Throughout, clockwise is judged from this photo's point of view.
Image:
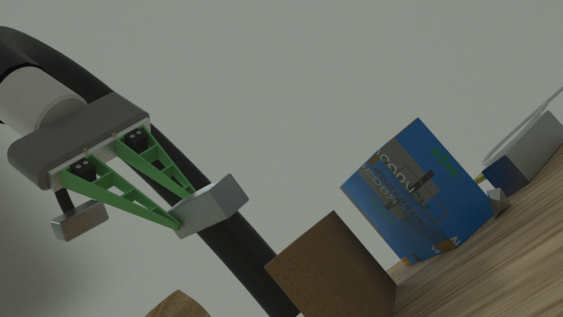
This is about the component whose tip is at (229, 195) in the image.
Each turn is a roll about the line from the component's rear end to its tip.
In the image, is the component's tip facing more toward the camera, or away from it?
toward
